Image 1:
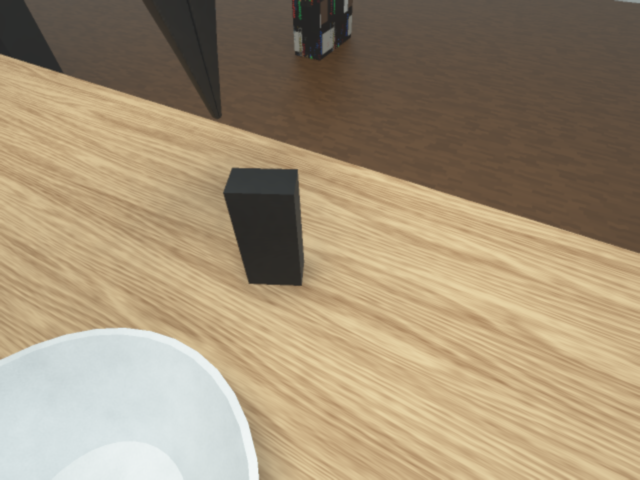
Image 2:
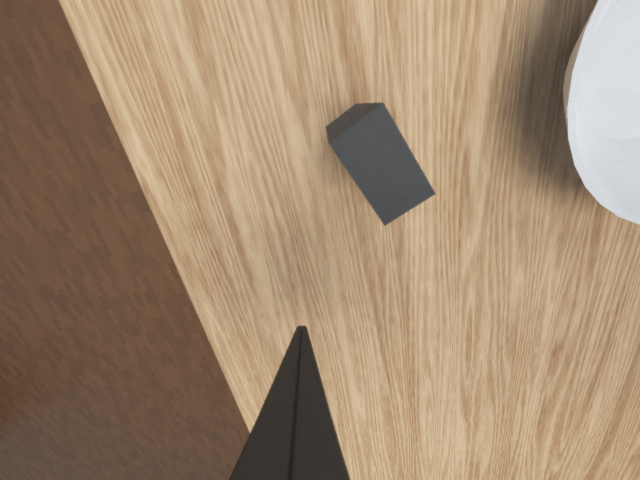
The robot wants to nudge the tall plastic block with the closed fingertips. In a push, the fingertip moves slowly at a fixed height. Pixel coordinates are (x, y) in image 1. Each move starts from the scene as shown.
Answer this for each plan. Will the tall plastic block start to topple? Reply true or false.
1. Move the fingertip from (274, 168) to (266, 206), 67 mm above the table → true
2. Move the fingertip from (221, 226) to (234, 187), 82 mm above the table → true
